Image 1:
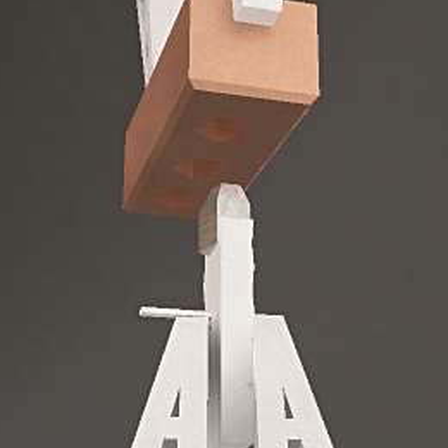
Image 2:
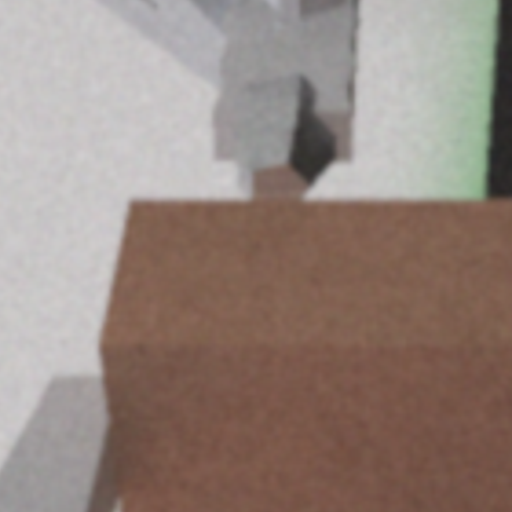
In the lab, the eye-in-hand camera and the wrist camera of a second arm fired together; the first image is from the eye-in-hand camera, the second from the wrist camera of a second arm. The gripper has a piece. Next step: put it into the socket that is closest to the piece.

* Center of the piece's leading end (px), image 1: (227, 189)
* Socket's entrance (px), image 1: (223, 130)
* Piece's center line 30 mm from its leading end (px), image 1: (228, 399)
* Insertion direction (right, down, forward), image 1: [0.01, -0.93, 0.37]
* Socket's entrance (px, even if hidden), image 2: (326, 288)
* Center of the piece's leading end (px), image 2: (278, 187)
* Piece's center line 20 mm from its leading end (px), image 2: (292, 40)
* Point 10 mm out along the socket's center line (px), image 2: (334, 202)
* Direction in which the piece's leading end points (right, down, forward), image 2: [0.02, 0.58, -0.82]
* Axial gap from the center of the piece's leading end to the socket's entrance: 11 mm
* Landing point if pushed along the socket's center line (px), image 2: (266, 284)
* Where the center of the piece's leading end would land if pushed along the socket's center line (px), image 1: (227, 118)
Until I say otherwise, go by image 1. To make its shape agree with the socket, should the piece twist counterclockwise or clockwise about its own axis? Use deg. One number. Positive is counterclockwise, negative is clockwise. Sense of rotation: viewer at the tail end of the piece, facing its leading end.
-1
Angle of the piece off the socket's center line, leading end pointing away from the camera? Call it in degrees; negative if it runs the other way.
1
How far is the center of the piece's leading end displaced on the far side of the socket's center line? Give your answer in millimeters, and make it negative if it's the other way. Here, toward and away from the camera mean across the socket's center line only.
-4
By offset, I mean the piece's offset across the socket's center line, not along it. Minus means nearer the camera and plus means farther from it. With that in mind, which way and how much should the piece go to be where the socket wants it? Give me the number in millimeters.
+4 mm
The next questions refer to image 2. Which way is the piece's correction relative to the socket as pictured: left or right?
Right
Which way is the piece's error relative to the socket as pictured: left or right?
Left
